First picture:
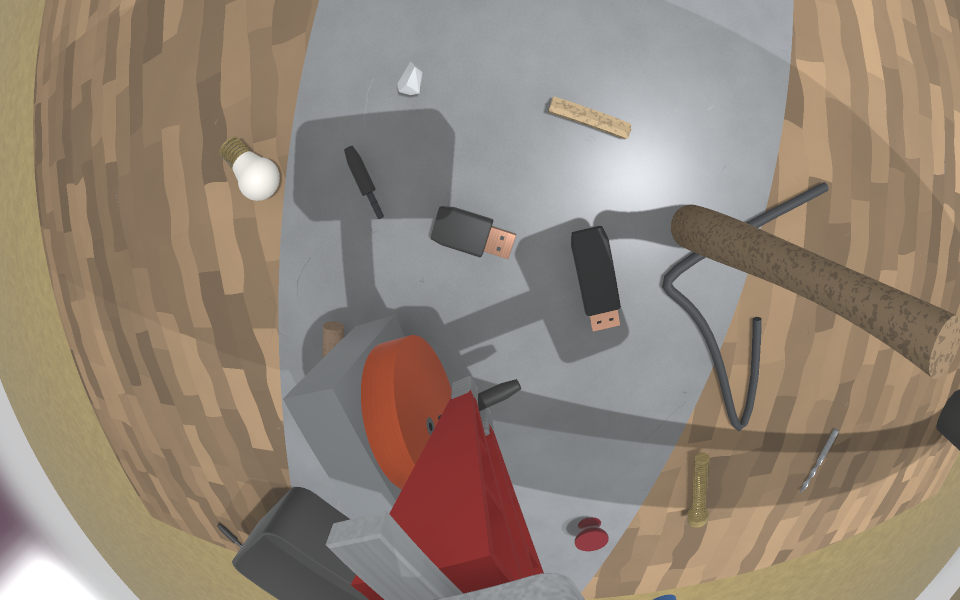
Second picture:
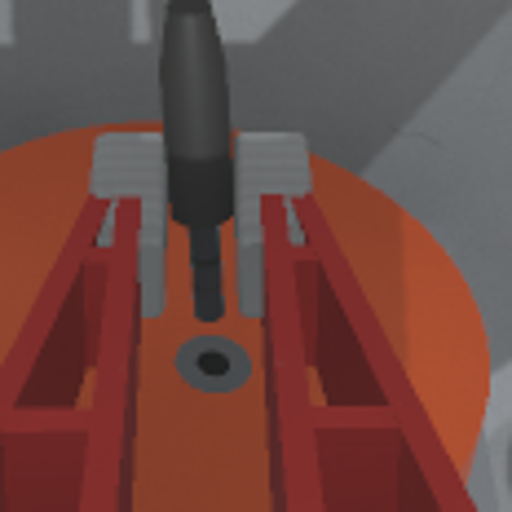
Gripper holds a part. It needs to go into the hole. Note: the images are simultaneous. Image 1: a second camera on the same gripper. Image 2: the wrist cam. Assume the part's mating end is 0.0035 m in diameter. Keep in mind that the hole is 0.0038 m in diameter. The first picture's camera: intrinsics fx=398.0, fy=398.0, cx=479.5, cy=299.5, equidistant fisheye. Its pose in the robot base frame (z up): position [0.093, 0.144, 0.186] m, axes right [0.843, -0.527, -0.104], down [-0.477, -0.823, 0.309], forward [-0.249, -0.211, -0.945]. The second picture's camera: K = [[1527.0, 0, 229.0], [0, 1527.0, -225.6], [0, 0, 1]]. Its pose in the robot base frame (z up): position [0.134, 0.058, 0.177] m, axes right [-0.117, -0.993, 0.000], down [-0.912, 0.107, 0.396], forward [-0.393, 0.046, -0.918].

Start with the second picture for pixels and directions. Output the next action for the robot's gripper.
Swing the part's tail end 11° right and 4° toward the camera, pivoting on its tip. Shift the part 1.2 mm right and 2.9 mm toward the camera. Then guide it straight in.
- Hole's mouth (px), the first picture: [430, 426]
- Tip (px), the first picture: [439, 419]
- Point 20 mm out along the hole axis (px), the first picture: [473, 418]
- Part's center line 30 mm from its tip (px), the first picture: [500, 392]
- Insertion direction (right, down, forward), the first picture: [-0.94, 0.27, 0.19]
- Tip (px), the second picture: [209, 316]
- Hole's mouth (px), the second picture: [213, 363]
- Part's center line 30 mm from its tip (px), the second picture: [193, 80]
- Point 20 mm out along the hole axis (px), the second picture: [235, 221]
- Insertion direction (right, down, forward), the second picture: [-0.12, 0.91, 0.39]
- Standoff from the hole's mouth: 4.0 mm
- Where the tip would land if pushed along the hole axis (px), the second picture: [205, 343]
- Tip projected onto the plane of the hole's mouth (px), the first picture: [431, 421]
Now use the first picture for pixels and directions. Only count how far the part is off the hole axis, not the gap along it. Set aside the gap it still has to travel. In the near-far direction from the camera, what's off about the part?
It's too far from the camera.
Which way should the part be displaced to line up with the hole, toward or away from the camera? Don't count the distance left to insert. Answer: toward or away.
toward
